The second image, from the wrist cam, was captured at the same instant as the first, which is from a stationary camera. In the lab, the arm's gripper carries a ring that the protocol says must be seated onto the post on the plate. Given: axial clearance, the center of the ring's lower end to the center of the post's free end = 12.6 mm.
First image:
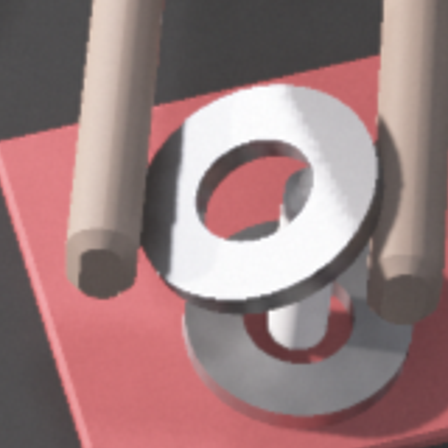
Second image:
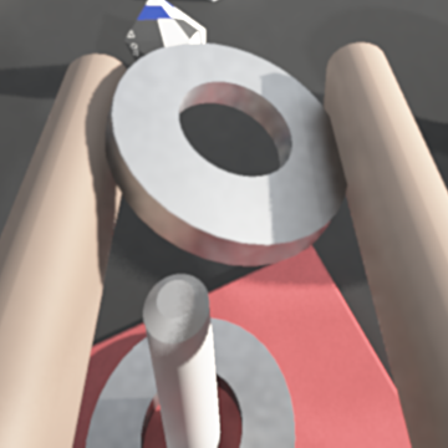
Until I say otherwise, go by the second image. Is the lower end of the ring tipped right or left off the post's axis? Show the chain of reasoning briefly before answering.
Lower end at (225, 146)
10 mm back along its center line: (253, 93)
If it were straight, that would be at (223, 89)
The difference has a component of 29.1 px right
At about 7.99 px/mm, that's 29.1 / 7.99 = 3.6 mm
Its upper end leans asin(3.6 / 10) = 21° that way, so its lower end points left
So: Left

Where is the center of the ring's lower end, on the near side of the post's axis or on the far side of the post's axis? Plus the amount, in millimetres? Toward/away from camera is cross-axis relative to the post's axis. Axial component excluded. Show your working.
The second image: lower end at (225, 146), post at (175, 298)
The first image: lower end at (264, 208), post at (315, 185)
Let g be the gap along the axis, d the offset away from the second image's camera, and s the offset to the right in the second image
s ≈ 7.8 mm
In the second image it looks 15.4 mm out along the axis: 0.5 g + 0.86 d - 0.09 s = 15.4
In the first image it looks -3.7 mm out along the axis: 0.53 g - 0.84 d - 0.13 s = -3.7
Solving: g = 12.8 mm, d = 11.3 mm
So: Far side, 11.3 mm
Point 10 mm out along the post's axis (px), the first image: (321, 144)
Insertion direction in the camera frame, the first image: [0.05, 0.50, 0.87]
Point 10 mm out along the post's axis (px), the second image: (169, 247)
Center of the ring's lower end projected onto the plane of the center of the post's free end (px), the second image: (228, 209)
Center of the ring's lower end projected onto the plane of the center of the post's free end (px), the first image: (258, 258)
